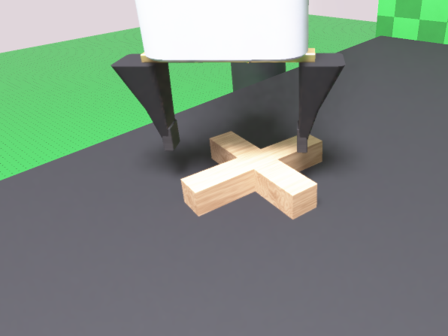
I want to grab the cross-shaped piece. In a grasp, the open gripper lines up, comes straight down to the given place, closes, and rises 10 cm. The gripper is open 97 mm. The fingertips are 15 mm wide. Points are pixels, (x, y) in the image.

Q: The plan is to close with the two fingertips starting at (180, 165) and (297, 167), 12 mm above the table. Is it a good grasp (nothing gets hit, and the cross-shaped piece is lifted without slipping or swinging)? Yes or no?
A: Yes
